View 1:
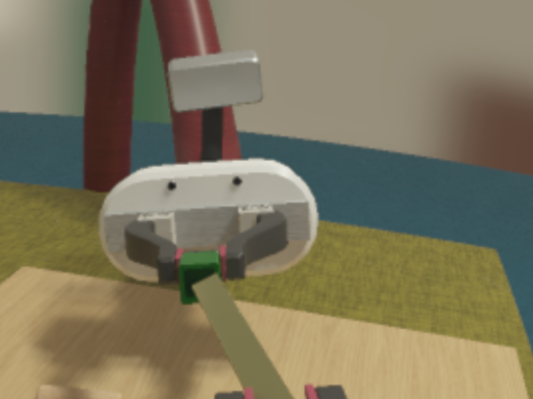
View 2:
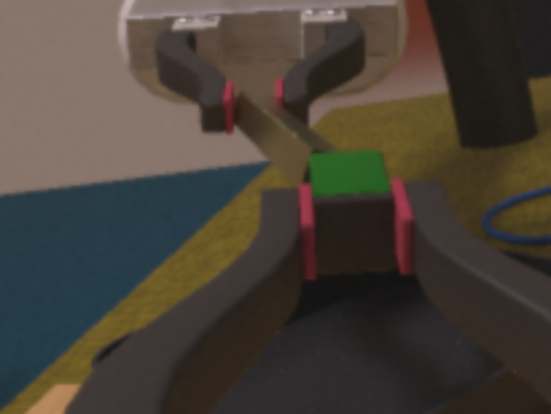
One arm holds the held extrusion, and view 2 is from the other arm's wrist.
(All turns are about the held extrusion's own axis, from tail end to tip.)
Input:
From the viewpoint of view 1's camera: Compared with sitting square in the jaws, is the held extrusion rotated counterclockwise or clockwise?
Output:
Counterclockwise
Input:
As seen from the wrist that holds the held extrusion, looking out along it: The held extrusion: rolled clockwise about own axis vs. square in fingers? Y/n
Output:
No
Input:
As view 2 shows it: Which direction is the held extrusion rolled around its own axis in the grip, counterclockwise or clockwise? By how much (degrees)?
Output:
20 degrees clockwise
